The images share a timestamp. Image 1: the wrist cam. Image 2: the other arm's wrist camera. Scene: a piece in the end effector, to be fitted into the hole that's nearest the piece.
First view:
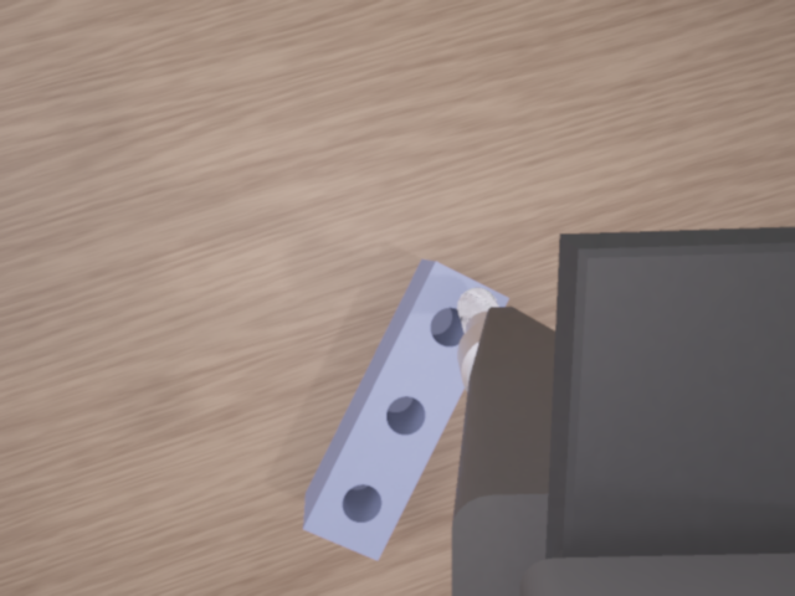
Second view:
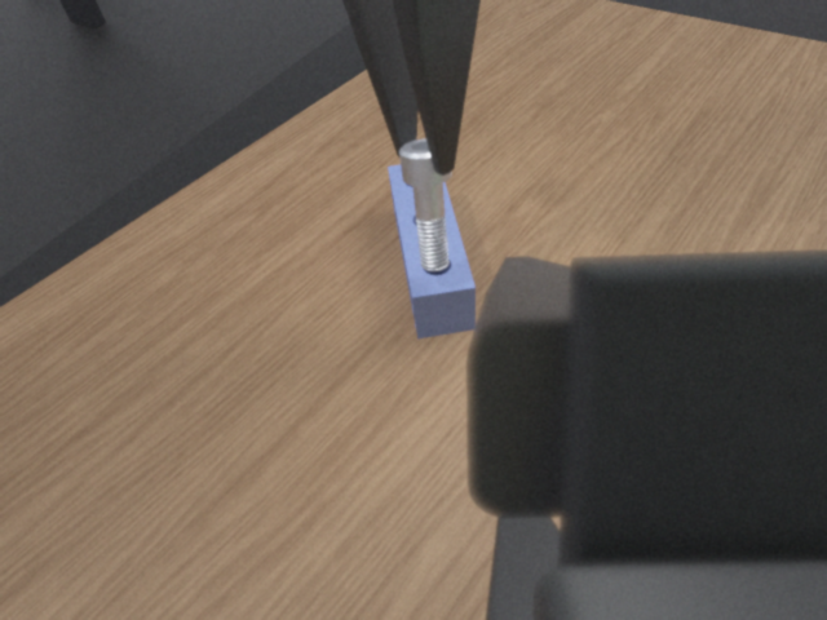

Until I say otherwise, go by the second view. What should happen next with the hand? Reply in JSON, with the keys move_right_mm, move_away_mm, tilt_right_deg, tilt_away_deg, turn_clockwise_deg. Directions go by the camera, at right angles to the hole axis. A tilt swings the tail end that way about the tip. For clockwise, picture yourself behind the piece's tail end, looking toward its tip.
{"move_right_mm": 0.7, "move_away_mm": 10.2, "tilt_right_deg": 0, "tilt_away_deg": -14, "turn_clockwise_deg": 0}
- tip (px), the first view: (476, 305)
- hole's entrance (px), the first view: (449, 327)
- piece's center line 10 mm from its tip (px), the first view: (480, 316)
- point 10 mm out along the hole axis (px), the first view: (456, 332)
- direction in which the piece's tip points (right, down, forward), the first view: [0.01, -0.29, 0.96]
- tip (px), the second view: (435, 264)
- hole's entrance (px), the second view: (436, 265)
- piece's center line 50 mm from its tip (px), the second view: (424, 146)
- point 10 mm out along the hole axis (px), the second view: (435, 248)
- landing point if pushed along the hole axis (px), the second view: (436, 281)
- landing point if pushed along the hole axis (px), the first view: (468, 301)
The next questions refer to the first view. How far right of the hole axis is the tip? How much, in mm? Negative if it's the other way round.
6.1
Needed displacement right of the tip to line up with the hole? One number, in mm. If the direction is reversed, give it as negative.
-6.1
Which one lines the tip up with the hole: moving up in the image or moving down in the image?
down
